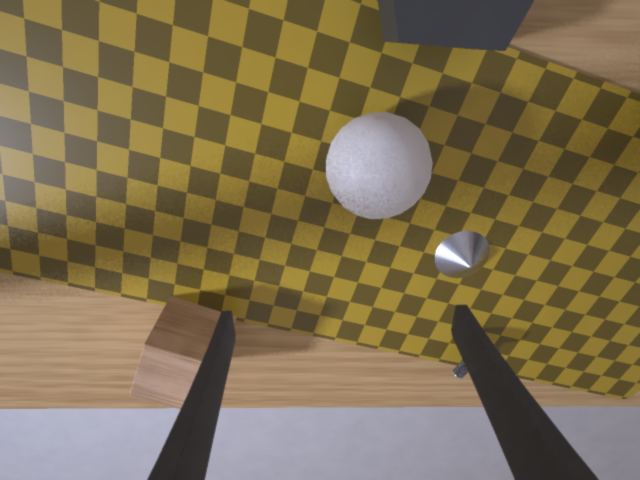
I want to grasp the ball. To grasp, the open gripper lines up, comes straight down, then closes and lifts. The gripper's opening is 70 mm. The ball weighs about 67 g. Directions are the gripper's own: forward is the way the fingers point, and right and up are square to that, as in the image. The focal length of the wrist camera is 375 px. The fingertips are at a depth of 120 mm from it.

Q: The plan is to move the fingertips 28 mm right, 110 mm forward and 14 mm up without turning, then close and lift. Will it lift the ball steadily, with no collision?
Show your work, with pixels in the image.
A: Open fingertips: (316, 172) and (441, 169)
Their height above the table: 36 mm
Way in: clear.
The fingers overlap it by 23 mm from their tips.
Width at the pads: 57 mm
Once gripped, the pads press on it about 10° from head-on.
Weight: about 67 g
Center of mass: (377, 166), 0 mm horizontally from the middle of where it's gripped
The pads can hold that.
Answer: Yes
